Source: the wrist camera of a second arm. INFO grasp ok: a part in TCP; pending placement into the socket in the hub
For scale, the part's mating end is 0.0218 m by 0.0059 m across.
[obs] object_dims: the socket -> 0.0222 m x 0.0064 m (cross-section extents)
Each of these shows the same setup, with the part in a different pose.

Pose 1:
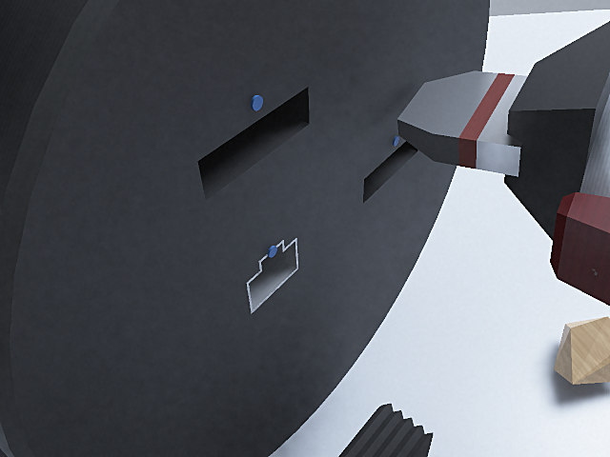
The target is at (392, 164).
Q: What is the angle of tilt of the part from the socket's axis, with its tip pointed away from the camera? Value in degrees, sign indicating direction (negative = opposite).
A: -0.7
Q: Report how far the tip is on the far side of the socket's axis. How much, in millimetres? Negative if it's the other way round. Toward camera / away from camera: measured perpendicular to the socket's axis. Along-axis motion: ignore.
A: -8
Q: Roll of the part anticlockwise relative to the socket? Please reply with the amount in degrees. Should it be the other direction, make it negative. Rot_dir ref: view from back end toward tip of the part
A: 4.5

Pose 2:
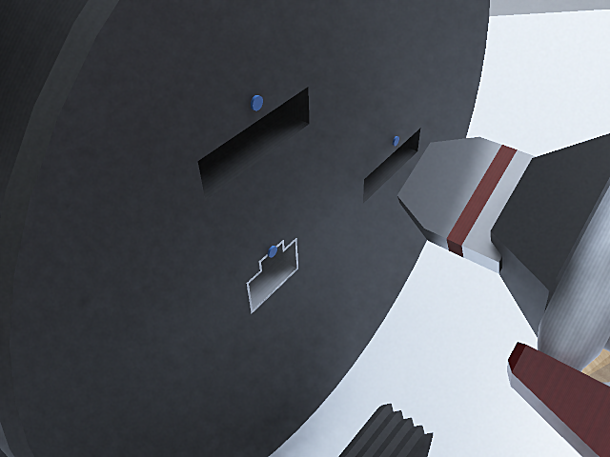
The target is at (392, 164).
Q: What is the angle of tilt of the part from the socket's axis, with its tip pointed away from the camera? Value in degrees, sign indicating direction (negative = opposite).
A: 0.0
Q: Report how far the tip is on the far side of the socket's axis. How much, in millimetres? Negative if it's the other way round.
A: -3
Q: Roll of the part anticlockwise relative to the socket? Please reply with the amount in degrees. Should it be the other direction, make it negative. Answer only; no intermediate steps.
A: 25.8

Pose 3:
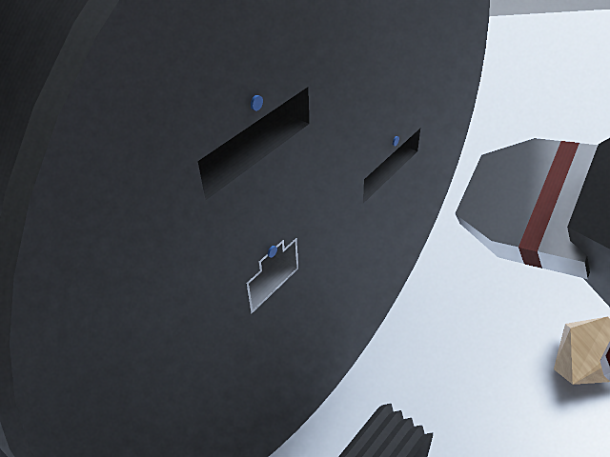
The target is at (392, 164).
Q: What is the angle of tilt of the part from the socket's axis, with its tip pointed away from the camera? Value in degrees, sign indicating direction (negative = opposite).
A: 8.0
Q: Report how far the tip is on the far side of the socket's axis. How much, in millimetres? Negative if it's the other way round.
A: -6
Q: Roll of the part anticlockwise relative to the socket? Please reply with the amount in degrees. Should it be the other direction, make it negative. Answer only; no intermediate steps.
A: 23.8

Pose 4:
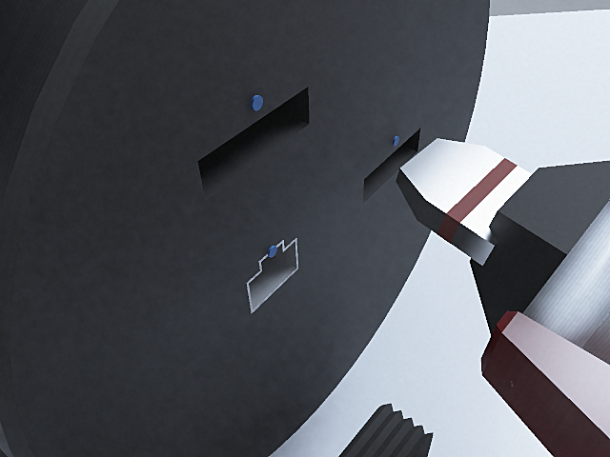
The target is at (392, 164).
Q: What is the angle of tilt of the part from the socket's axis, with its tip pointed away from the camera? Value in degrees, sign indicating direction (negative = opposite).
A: -3.6
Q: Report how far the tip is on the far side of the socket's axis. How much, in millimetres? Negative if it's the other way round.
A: -2
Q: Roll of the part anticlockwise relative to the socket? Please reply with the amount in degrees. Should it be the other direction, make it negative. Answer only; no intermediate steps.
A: 0.0

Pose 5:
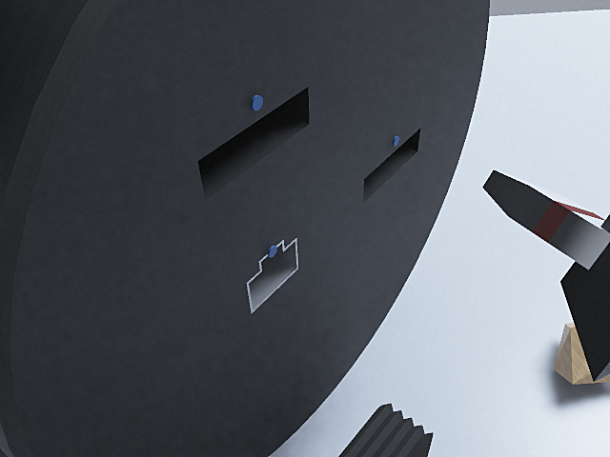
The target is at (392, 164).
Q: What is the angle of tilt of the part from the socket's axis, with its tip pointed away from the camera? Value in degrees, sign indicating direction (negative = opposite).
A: 11.3
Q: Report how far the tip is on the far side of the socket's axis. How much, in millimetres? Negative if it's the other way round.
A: -4
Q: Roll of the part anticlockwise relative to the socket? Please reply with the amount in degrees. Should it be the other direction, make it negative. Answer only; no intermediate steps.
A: -35.6

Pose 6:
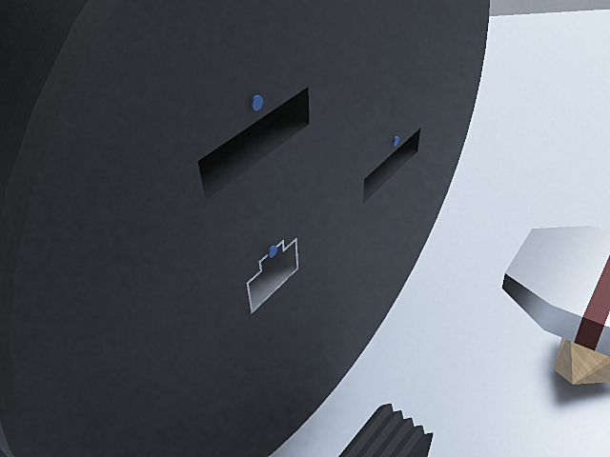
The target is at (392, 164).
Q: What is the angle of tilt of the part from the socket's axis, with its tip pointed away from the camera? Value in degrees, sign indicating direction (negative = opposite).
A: 1.1
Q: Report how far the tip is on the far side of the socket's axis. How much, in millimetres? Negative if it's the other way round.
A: -8
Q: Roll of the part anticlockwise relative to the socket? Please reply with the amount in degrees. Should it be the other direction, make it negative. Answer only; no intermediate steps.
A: -1.4

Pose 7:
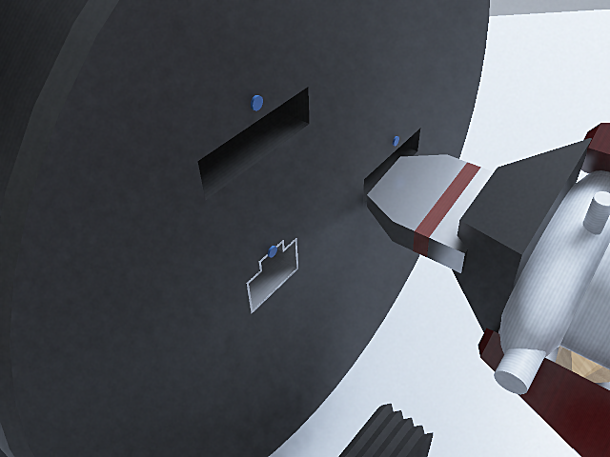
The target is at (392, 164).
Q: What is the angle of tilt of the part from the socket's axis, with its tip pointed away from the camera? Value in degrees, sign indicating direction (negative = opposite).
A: -1.1
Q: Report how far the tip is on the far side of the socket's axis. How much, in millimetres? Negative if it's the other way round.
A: -1
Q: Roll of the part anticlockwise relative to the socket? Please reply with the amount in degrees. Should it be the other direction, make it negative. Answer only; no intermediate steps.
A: 6.6

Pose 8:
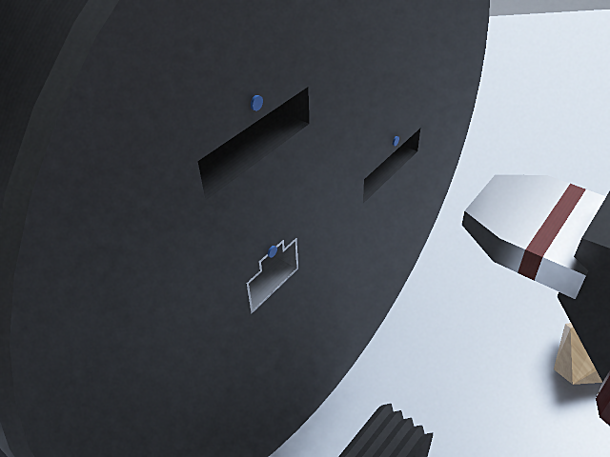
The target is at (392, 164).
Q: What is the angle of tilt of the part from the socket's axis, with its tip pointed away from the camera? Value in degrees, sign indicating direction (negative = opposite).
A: 0.0
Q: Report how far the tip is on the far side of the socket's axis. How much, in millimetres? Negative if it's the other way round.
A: 0
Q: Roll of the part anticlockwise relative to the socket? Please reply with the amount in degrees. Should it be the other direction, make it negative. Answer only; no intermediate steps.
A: 0.0
